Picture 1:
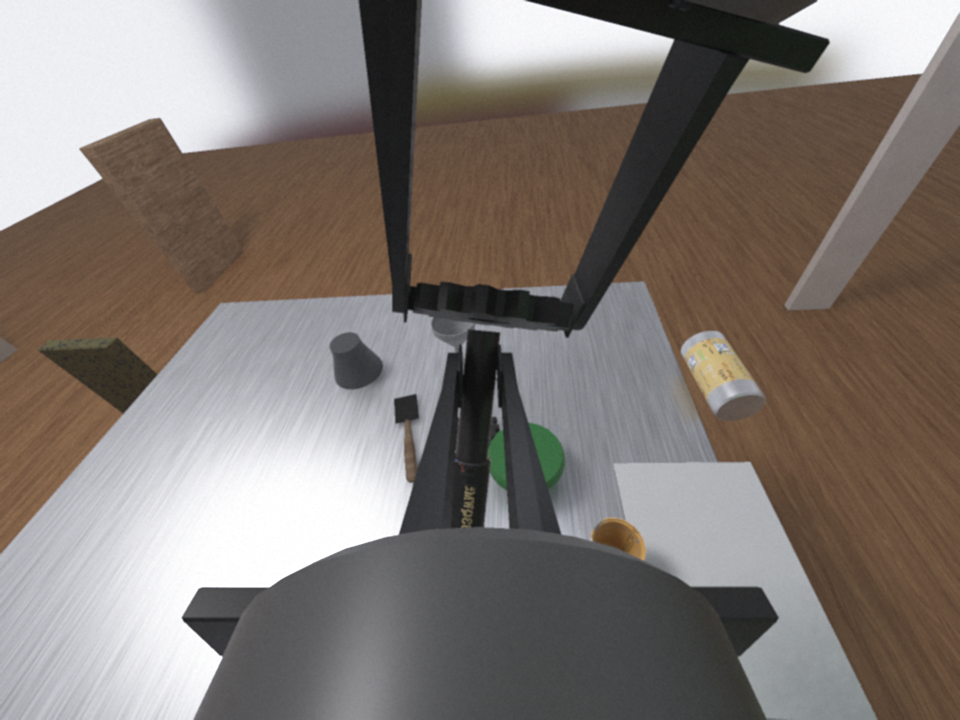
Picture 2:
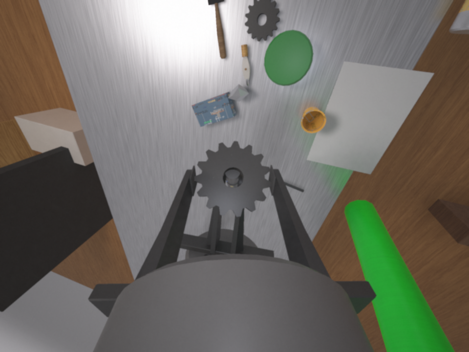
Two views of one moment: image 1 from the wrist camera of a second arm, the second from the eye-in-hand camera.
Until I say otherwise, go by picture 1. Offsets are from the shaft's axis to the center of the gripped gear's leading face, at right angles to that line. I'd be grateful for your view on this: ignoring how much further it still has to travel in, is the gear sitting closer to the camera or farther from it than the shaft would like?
closer
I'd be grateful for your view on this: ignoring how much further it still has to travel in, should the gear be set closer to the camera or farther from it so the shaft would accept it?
farther
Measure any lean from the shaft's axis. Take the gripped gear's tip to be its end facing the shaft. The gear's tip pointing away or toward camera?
toward
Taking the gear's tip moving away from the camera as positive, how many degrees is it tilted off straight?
-3°
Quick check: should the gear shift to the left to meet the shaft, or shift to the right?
It should shift to the left.
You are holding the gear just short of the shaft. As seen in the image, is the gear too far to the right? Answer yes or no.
Yes
